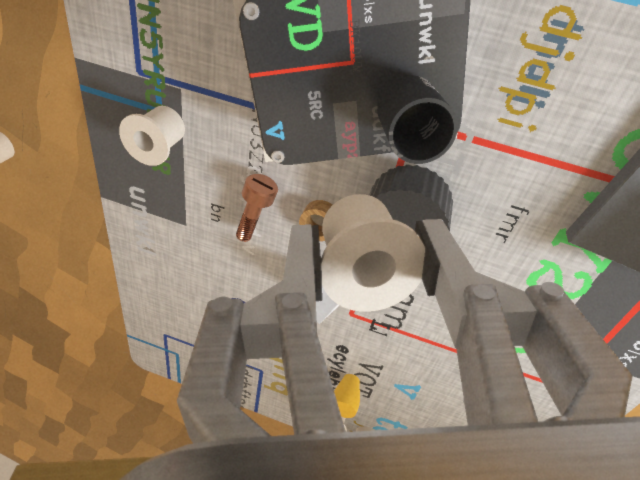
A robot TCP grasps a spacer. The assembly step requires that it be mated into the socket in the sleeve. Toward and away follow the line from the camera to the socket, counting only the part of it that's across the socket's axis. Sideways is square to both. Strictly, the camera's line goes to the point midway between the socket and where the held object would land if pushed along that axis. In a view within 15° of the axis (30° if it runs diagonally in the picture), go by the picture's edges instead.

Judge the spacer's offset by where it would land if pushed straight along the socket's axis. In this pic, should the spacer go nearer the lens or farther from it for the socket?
Nearer
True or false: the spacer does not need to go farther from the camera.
True
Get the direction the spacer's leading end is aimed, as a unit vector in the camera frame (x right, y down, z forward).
[-0.13, -0.52, 0.85]
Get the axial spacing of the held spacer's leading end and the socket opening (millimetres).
37 mm
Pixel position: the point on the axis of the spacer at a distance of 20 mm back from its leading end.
(370, 261)
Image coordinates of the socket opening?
(423, 132)
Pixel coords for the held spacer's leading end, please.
(356, 225)
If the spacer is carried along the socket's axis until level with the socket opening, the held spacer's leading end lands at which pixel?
(345, 170)
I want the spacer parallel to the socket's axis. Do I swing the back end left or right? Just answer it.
left
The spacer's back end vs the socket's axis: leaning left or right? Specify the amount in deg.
right, 6°
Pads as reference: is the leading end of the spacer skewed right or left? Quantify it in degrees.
left, 5°
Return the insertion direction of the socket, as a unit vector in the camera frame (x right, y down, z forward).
[-0.05, -0.58, 0.81]
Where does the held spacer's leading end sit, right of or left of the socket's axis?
left
